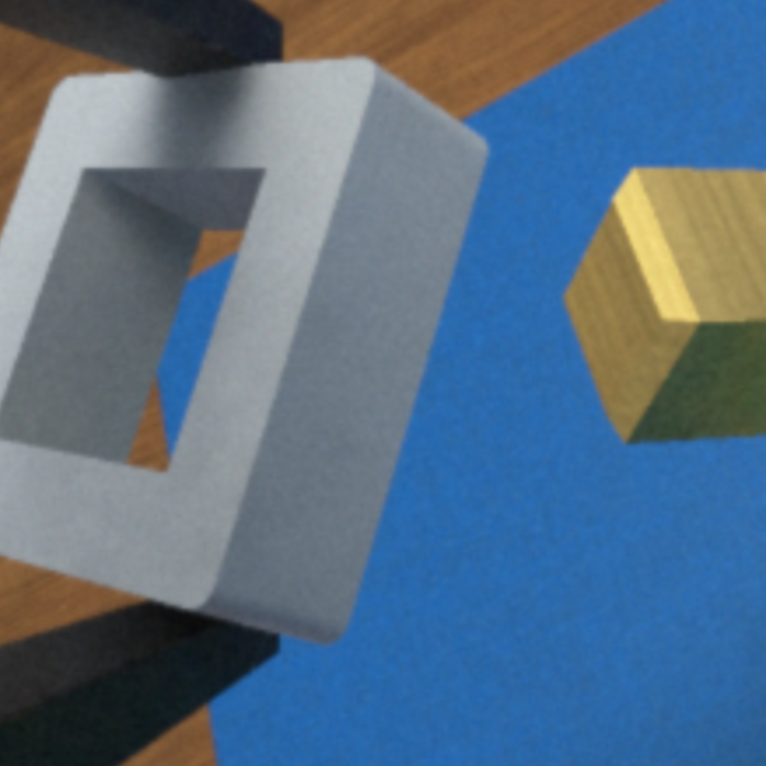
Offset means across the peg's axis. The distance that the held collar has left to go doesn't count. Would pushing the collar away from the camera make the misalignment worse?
No

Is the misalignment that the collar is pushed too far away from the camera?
No

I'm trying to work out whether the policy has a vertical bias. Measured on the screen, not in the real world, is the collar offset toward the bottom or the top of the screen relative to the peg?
Bottom

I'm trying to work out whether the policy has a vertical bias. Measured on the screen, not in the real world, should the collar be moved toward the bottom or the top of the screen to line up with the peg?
Top

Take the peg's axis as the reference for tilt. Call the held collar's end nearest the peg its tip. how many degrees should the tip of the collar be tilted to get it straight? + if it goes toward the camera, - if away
+27°

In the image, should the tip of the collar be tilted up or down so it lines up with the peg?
up

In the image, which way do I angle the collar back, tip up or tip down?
Tip up

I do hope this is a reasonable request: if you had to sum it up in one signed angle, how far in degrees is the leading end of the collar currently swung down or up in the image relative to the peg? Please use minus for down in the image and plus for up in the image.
-21°
